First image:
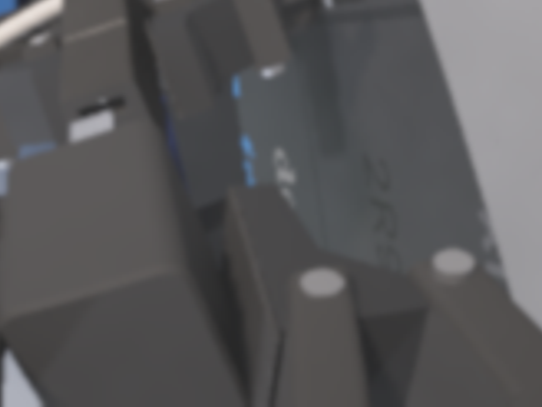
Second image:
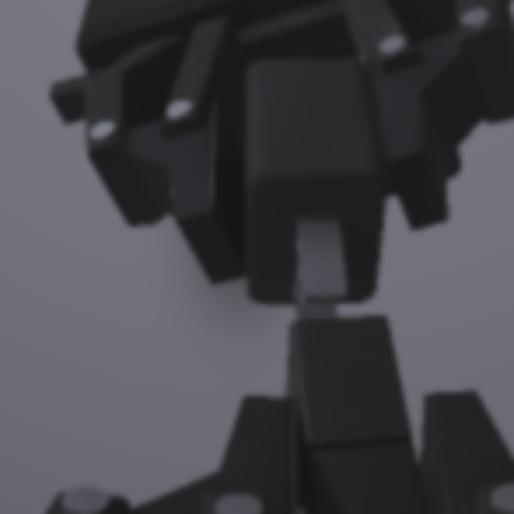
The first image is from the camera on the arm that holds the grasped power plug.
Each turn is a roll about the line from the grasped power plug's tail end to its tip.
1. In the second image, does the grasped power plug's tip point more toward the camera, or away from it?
Toward
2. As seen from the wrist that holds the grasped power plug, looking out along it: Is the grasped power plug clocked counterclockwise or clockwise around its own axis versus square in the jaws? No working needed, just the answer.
Counterclockwise
